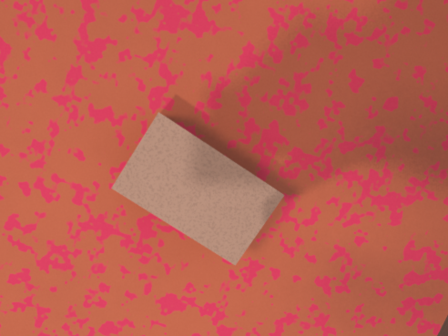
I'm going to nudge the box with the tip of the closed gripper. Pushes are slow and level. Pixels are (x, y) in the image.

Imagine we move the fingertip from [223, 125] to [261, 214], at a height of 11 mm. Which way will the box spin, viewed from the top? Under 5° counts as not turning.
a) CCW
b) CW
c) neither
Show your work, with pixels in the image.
In the image, it goes mostly down.
The center of mass is at [195, 186].
The push's line passes right of the center of mass.
Pushing down, right of the center of mass, turns it clockwise.
Answer: b
